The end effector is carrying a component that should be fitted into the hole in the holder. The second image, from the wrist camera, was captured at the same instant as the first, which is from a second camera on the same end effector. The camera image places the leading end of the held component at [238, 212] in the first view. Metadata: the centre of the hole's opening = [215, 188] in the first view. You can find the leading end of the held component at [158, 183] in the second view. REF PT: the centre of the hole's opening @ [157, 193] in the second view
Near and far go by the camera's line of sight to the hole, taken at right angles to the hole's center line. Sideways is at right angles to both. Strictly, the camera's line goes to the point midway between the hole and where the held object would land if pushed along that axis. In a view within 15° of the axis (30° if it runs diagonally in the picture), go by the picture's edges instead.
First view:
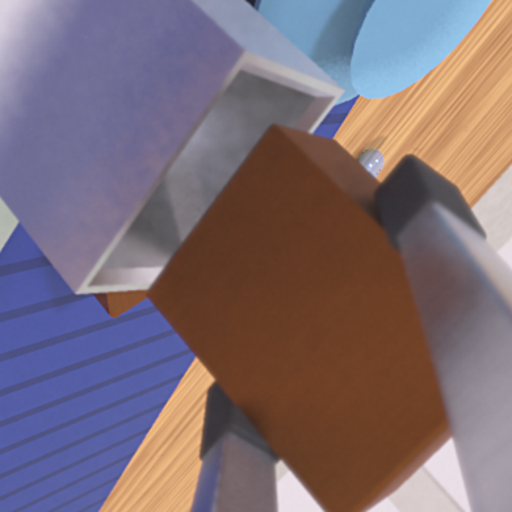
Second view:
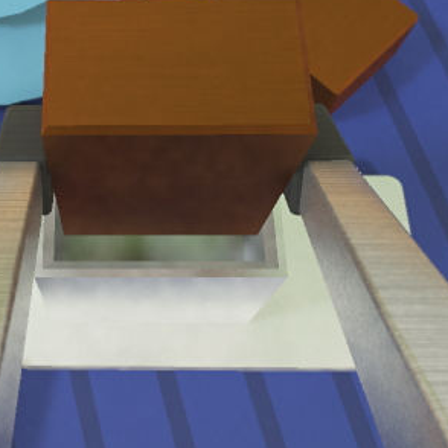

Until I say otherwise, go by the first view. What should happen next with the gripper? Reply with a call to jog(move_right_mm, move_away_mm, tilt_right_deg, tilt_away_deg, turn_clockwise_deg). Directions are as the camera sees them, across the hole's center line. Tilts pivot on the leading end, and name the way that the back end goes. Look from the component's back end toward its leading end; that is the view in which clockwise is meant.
jog(0.0, 0.3, 0, 0, 0)
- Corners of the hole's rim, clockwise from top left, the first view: [244, 75], [324, 103], [193, 273], [101, 277]
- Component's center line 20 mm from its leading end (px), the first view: [317, 296]
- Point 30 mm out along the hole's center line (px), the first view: [332, 312]
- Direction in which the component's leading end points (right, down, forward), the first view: [-0.62, -0.69, 0.37]
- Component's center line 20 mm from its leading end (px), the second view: [164, 142]
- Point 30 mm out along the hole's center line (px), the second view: [165, 133]
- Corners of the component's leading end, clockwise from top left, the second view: [71, 137], [242, 137], [250, 231], [69, 231]
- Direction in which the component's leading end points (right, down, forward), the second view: [0.03, 0.44, 0.90]
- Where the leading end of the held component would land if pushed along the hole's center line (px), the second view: [156, 194]
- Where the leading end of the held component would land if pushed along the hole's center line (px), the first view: [215, 187]
